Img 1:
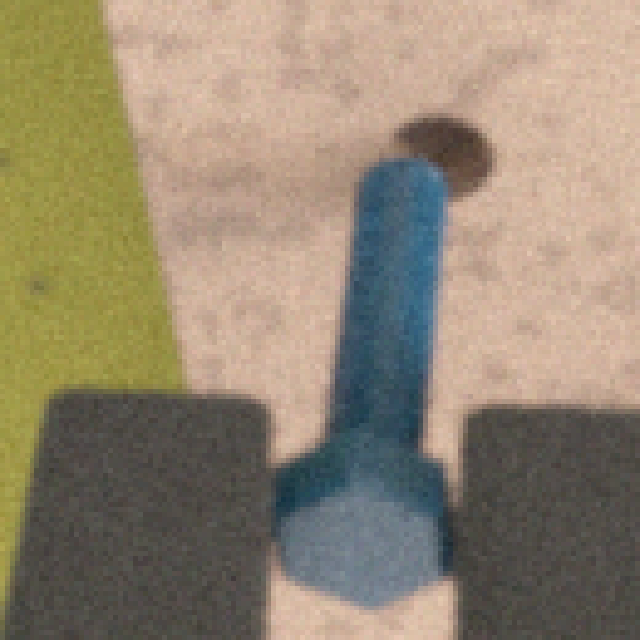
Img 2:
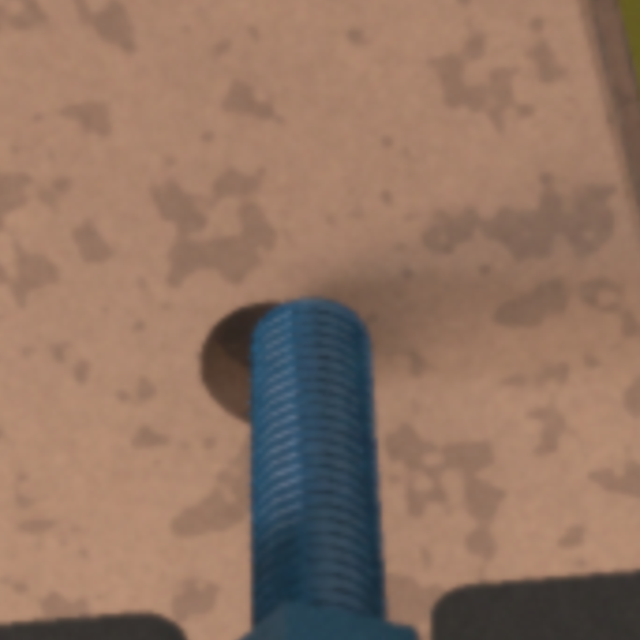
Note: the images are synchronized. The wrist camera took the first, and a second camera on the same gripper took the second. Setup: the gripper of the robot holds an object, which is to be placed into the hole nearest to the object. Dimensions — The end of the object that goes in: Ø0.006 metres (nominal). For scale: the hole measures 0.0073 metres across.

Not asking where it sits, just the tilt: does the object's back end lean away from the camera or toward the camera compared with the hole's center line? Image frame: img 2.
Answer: away
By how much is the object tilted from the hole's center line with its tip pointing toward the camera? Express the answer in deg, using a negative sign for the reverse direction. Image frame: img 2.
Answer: 2
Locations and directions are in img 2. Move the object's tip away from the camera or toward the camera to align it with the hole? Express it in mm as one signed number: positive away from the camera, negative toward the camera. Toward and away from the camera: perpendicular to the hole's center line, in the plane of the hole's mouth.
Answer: 2.1
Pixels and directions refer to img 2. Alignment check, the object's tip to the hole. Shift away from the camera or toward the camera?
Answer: away
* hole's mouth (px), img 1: [437, 160]
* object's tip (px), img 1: [403, 191]
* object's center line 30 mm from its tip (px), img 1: [360, 549]
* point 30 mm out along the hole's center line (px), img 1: [433, 530]
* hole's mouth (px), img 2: [274, 365]
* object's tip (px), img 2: [310, 346]
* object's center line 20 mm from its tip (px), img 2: [318, 605]
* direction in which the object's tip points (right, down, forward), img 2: [-0.01, -0.53, 0.85]
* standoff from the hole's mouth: 1.2 mm
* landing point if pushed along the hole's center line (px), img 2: [312, 332]
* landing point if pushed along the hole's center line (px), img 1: [403, 178]
